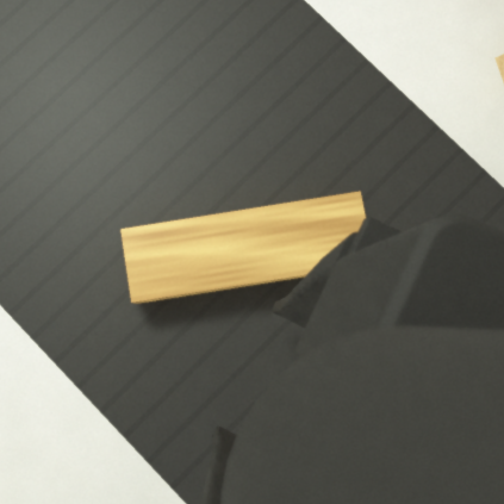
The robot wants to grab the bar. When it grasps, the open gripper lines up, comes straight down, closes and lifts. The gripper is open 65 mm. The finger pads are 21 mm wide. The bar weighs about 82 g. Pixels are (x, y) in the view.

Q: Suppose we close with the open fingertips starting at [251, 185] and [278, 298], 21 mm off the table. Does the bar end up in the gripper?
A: Yes.
